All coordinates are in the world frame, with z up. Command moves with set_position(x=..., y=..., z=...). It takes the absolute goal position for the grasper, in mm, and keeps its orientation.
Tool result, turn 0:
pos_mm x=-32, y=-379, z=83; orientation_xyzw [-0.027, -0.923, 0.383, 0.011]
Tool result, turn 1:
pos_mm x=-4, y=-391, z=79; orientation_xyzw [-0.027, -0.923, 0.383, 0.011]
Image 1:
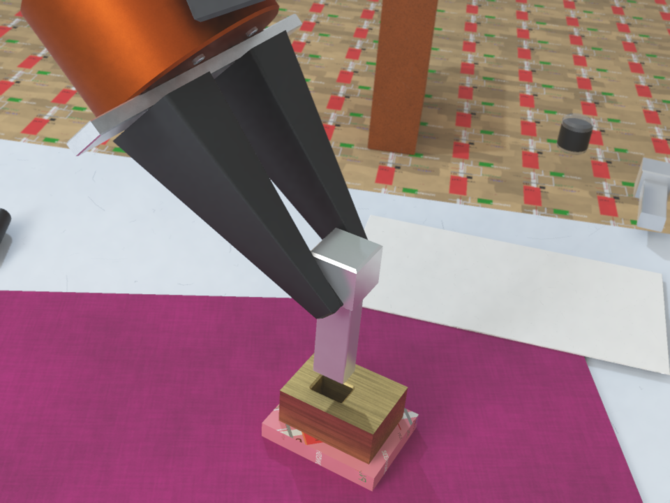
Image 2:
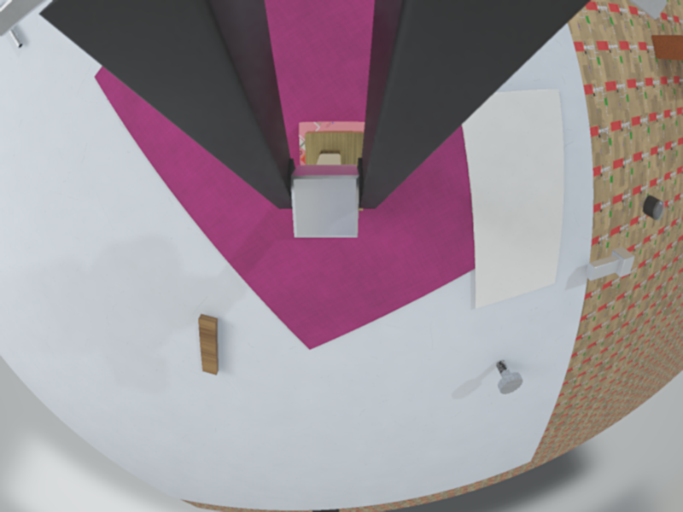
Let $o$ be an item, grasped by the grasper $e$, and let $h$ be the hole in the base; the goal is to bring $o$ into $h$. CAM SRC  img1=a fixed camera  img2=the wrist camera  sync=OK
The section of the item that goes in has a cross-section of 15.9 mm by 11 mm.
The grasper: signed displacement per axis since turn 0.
x=28, y=-12, z=-4
